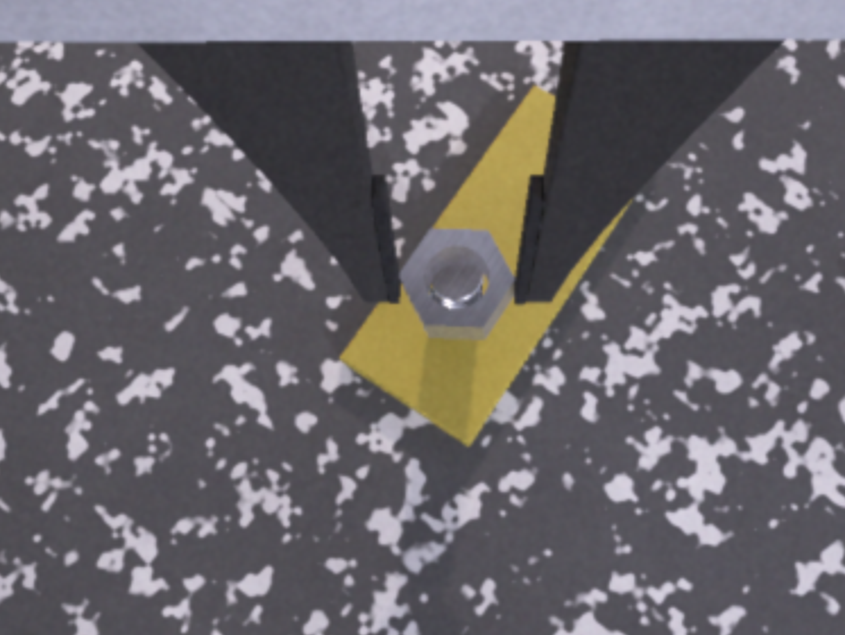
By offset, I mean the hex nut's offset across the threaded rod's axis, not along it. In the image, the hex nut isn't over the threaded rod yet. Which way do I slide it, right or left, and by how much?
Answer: Left, 1 mm
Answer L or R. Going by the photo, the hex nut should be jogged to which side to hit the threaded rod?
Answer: L
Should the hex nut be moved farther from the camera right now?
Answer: Yes
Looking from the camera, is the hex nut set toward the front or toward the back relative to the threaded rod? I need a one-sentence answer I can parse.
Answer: It is set toward the front.
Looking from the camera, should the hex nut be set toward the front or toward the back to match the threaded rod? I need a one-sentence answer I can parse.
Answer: It should be set toward the back.
